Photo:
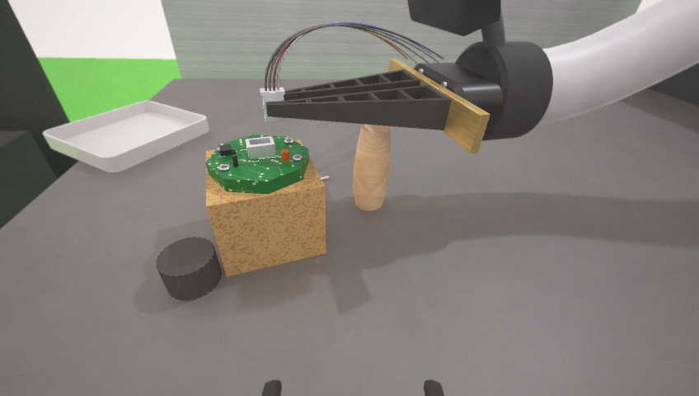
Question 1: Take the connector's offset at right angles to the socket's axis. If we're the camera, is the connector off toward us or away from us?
away from us
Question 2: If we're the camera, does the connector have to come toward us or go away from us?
toward us
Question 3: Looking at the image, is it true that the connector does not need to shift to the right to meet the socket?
Yes
